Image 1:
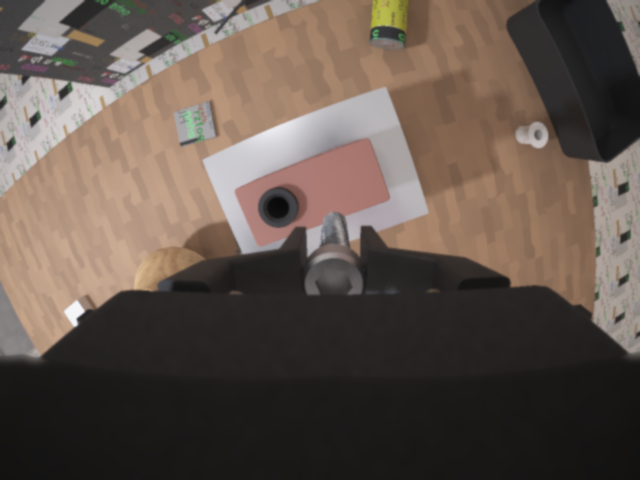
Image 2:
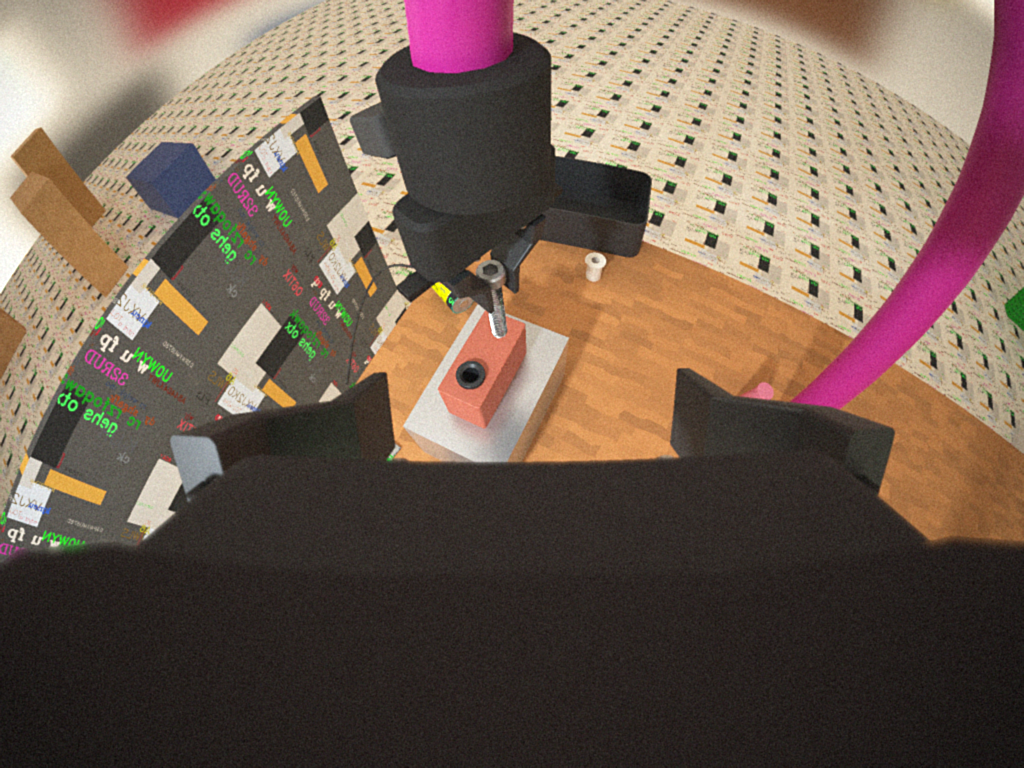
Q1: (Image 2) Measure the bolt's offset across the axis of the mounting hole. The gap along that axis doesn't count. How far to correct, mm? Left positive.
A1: 29.2 mm

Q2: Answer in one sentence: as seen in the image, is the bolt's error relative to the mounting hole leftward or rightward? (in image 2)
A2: Its error is rightward.

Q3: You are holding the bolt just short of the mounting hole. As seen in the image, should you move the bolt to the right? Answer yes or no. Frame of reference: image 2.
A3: No

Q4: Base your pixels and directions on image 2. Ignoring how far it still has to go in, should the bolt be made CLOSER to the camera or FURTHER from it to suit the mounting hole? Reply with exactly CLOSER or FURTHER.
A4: CLOSER
